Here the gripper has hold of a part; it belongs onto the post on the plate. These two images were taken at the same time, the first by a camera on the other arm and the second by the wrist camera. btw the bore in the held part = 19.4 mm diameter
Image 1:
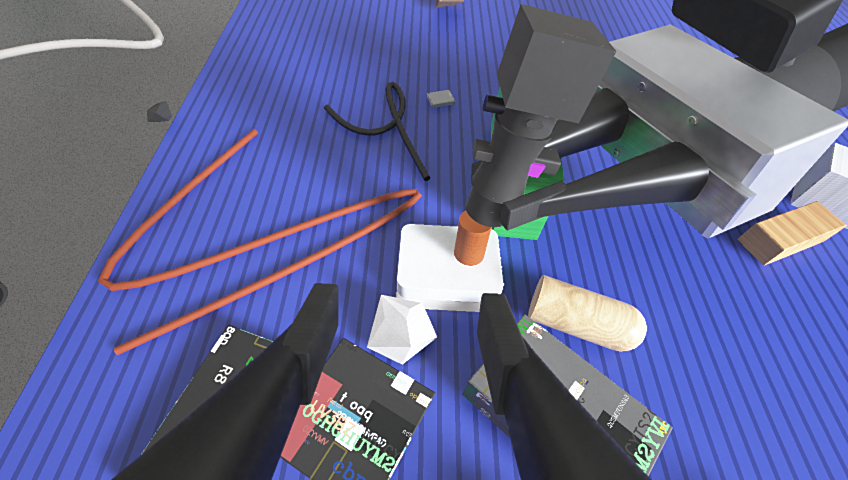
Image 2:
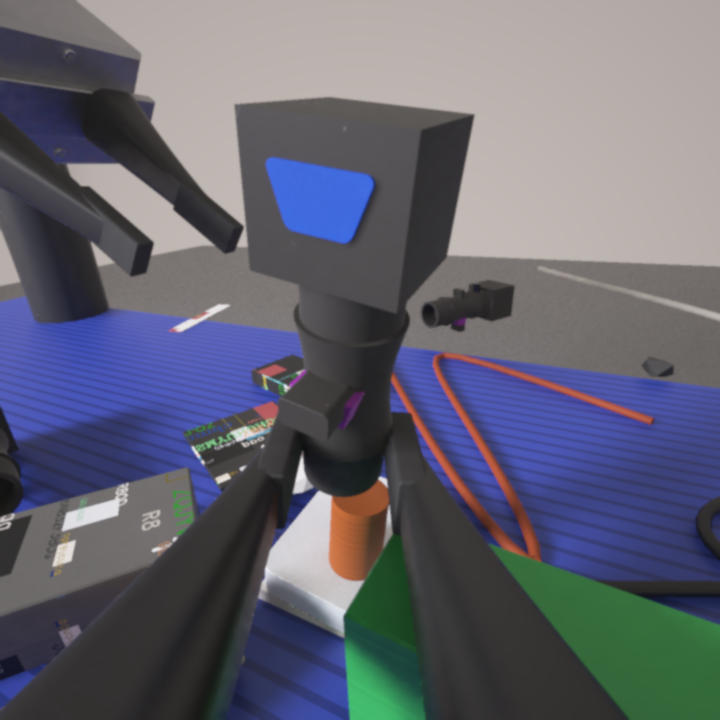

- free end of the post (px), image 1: (476, 220)
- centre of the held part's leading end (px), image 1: (487, 211)
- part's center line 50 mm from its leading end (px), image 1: (523, 126)
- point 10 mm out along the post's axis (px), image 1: (478, 207)
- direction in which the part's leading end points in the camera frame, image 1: [-0.21, 0.69, 0.69]
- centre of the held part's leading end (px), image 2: (342, 464)
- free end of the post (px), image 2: (360, 493)
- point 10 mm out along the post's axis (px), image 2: (362, 468)
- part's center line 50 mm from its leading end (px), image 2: (351, 319)
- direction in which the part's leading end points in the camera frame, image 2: [-0.06, 0.81, 0.59]
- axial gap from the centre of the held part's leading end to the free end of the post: 12 mm
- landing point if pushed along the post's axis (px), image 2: (340, 495)
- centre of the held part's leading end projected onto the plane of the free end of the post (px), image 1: (483, 227)
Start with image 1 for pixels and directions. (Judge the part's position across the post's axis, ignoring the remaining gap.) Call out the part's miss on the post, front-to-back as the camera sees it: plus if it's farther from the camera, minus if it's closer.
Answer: -4 mm
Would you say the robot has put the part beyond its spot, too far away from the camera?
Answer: No
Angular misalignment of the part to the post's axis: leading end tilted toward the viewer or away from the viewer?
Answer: toward
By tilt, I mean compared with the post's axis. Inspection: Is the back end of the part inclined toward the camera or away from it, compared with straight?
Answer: The back end is inclined 6° away from the camera.
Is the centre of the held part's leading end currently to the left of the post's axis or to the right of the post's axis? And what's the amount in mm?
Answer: right, 5 mm
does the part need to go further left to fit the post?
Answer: yes
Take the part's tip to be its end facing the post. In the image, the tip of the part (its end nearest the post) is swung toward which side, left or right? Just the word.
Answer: left
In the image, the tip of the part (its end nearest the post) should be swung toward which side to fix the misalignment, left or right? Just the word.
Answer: right
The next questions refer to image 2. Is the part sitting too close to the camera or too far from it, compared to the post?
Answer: Too close
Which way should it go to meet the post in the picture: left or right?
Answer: Right
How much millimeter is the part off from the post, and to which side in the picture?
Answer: 6 mm to the left
